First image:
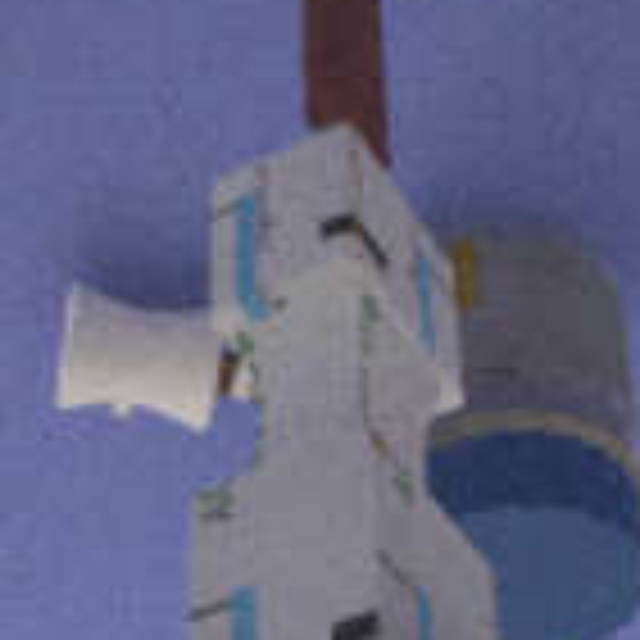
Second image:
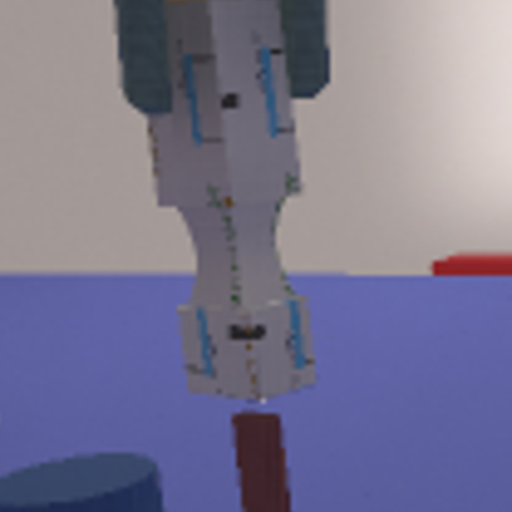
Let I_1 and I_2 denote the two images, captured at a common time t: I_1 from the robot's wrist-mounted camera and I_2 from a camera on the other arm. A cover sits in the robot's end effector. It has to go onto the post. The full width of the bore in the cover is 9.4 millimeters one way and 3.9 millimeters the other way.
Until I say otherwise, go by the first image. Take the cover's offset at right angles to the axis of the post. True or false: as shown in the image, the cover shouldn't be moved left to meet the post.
True
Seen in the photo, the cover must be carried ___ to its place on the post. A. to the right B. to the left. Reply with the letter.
A
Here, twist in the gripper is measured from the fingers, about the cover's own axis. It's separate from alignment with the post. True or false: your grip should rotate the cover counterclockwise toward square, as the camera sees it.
False
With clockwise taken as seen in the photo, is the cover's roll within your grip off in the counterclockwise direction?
Yes
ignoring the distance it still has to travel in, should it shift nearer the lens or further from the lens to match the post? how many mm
nearer the lens, 5.8 mm
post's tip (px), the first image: (347, 139)
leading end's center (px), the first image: (335, 228)
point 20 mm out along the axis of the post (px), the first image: (355, 339)
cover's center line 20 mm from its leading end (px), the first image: (342, 430)
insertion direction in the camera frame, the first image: [-0.04, -0.85, 0.53]
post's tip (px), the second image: (255, 416)
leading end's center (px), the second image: (252, 388)
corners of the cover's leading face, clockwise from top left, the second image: (185, 392), (245, 374), (319, 383), (260, 402)
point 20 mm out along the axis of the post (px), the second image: (240, 284)
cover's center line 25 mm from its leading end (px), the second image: (233, 226)
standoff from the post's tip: 3.0 mm
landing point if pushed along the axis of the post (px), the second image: (254, 407)
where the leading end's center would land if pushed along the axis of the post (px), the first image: (335, 200)
